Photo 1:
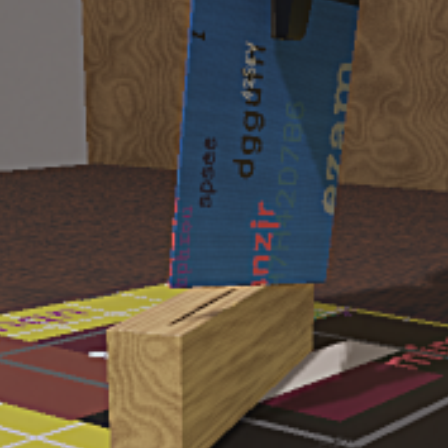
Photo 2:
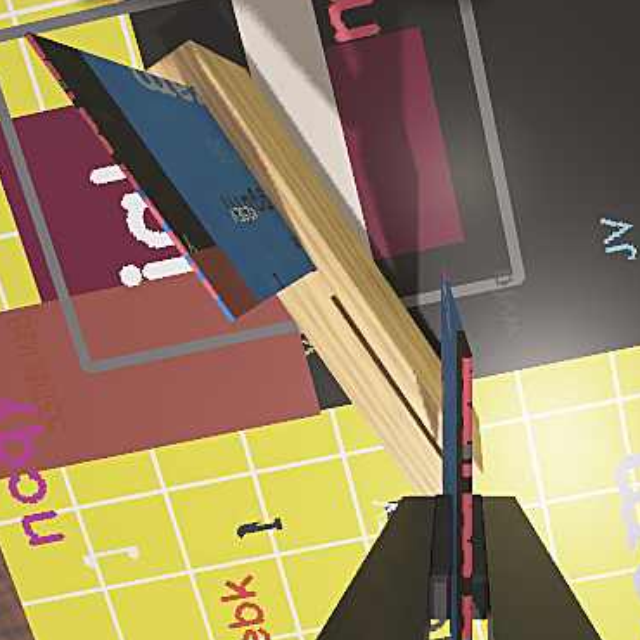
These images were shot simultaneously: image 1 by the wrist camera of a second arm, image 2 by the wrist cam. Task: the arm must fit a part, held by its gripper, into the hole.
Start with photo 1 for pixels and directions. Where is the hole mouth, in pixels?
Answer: [206, 304]
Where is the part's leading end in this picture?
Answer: [252, 285]
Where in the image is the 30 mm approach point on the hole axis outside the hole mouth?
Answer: [205, 194]
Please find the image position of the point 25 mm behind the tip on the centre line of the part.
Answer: [262, 191]
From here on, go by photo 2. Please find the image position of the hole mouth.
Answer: [389, 379]
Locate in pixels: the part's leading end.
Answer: [443, 374]
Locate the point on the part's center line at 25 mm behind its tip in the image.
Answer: [446, 408]
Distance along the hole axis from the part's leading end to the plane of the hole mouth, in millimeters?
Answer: 7.2 mm
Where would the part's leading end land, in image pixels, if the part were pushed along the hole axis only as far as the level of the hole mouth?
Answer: [444, 365]
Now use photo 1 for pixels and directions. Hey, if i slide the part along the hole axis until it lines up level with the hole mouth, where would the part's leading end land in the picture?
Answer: [252, 311]
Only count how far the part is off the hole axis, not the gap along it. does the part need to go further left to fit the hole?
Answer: yes
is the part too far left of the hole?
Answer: no
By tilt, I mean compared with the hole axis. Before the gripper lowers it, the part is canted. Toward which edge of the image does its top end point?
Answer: Right
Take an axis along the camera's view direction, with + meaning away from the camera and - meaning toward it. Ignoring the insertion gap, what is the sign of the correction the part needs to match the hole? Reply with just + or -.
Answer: +
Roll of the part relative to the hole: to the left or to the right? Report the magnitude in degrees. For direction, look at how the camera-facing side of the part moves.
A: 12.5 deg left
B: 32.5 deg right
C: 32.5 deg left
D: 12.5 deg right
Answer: C
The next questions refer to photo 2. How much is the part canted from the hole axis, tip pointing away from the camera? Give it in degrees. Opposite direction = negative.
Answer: 4.7
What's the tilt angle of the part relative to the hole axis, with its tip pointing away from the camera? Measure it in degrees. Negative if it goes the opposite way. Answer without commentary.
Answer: 4.7
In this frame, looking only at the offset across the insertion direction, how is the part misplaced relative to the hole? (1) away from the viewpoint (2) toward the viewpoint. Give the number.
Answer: 2
